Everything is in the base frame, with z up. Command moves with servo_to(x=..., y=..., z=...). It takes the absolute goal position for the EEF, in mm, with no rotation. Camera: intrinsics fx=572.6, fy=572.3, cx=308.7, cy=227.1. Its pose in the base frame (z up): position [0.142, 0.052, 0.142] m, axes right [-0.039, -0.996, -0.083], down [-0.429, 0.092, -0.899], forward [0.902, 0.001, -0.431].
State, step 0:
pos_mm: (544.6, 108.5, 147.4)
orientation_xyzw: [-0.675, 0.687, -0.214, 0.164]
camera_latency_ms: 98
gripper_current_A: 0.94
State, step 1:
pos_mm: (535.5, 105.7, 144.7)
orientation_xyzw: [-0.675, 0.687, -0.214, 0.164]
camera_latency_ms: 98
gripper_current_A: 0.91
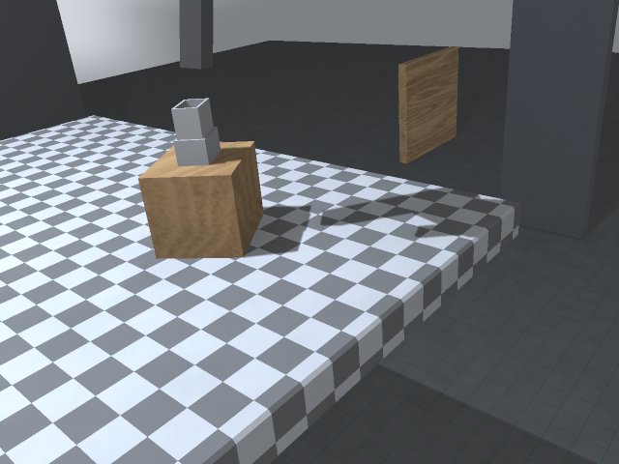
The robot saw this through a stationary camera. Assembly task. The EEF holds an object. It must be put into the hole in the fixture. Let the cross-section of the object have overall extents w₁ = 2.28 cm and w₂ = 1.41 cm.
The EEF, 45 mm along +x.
servo_to(x=580.5, y=105.7, z=144.7)

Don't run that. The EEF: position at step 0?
(544.6, 108.5, 147.4)
